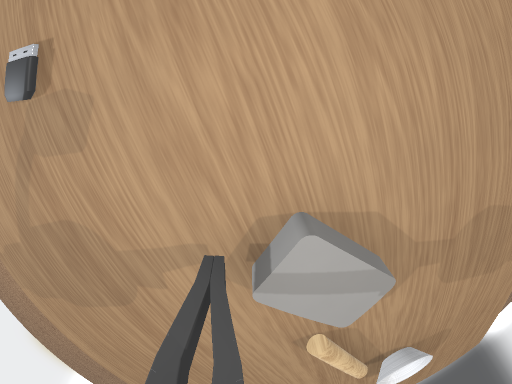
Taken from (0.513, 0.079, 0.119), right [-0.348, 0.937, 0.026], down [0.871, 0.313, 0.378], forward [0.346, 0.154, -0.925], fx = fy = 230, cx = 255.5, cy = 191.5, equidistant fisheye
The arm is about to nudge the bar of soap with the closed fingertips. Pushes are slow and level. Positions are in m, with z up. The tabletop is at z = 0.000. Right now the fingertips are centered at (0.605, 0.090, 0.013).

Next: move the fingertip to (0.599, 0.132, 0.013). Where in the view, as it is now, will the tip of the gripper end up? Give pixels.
(283, 275)

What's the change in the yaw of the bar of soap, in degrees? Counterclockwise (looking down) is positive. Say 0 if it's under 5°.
0

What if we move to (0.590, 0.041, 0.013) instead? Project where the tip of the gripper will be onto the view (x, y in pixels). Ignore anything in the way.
(140, 218)

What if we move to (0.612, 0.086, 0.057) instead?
(192, 328)

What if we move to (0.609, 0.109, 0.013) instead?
(242, 277)

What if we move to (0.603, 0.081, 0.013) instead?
(200, 257)

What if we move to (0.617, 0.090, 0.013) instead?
(210, 278)
